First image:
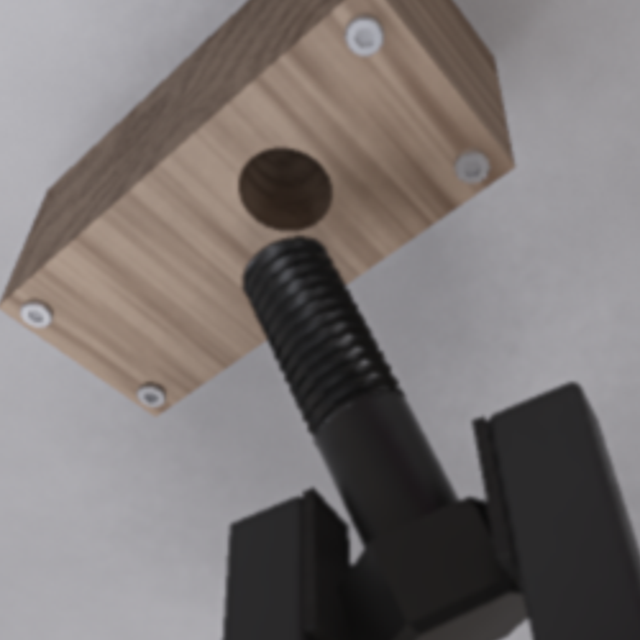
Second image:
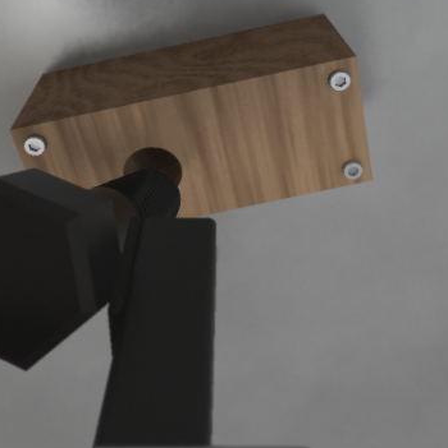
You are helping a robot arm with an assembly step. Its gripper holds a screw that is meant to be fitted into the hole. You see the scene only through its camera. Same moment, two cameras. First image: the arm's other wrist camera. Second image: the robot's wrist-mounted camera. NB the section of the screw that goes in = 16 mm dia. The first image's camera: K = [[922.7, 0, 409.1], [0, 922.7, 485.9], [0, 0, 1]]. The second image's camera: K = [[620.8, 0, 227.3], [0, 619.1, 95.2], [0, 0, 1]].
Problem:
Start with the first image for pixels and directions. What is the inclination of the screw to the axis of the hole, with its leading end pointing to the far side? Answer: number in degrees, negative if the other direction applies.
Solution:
-10

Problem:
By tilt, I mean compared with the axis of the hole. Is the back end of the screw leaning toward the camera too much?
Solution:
No

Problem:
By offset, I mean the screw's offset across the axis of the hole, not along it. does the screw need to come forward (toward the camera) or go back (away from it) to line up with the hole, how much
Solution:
forward, 3.0 mm

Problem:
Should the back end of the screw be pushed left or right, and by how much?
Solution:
Left, 25°

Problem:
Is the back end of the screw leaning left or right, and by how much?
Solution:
Right, 25°

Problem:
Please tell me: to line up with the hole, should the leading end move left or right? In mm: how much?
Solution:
1.3 mm left
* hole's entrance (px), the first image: (285, 191)
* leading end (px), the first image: (284, 268)
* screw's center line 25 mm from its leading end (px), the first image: (343, 385)
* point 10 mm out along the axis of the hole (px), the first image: (281, 223)
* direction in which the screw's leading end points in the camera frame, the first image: [-0.41, -0.82, 0.40]
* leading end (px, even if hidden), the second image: (152, 198)
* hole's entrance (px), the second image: (152, 173)
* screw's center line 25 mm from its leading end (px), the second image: (116, 217)
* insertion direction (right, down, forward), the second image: [-0.06, -0.39, 0.92]
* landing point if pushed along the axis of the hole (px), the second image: (155, 163)
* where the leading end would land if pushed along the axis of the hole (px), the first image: (291, 207)
